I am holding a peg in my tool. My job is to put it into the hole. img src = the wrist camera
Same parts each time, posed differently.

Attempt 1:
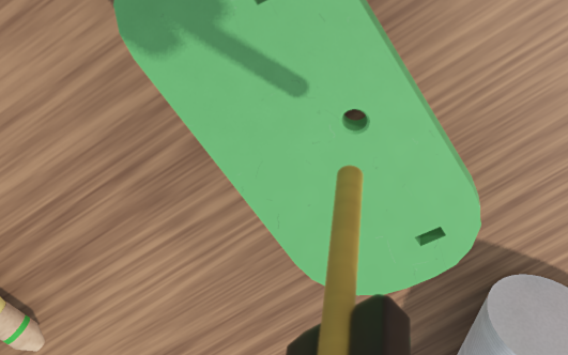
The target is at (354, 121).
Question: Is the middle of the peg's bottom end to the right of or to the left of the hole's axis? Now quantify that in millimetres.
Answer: 0.0 mm

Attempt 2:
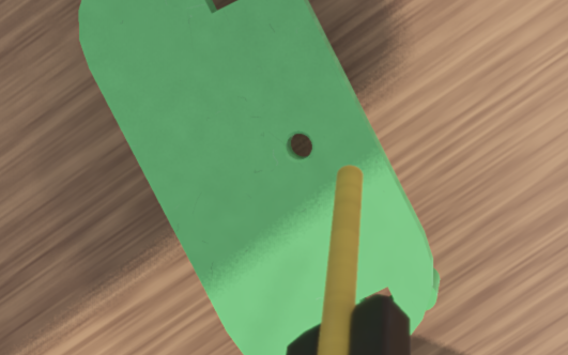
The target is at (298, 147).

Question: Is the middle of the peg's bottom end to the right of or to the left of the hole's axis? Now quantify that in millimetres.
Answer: 10.0 mm right

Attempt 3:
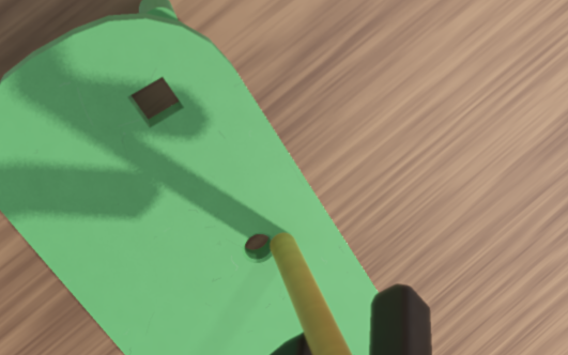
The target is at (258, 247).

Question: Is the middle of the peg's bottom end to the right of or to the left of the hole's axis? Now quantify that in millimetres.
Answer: 3.6 mm right

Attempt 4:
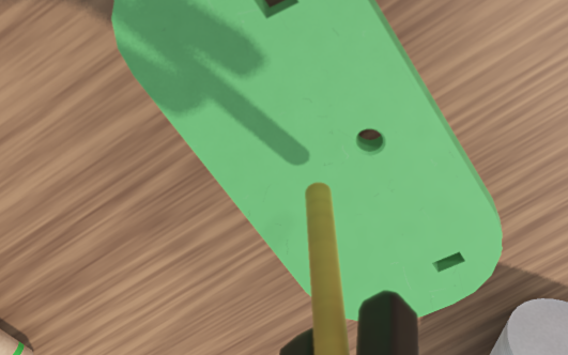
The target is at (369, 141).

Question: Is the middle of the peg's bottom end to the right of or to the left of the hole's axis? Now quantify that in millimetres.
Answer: 7.3 mm left
